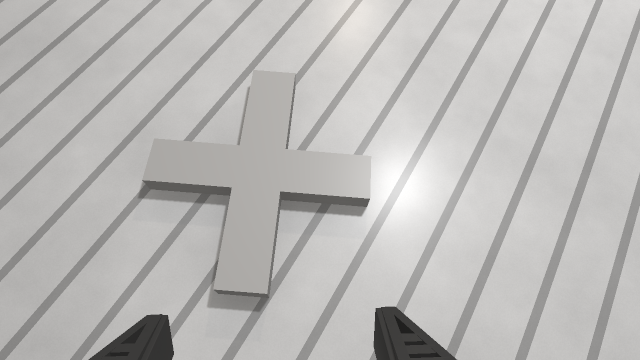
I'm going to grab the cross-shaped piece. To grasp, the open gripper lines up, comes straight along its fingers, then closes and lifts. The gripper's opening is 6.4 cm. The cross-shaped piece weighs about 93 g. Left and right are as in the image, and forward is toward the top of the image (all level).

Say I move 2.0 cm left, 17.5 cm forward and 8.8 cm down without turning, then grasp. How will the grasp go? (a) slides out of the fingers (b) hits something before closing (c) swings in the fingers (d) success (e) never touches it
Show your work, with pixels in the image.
Open fingertips: (218, 72) and (311, 71)
Their height above the table: 1.3 cm
Way in: clear.
The fingers overlap it by 0.8 cm from their tips.
Width at the pads: 2.9 cm
Once gripped, the pads press on it head-on.
Weight: about 93 g
Center of mass: (260, 172)
The pads can hold that.
Answer: d

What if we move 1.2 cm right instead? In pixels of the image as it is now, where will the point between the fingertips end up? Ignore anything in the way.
(310, 330)

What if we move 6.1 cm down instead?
(283, 342)

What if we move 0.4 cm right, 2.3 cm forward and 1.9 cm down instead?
(291, 270)
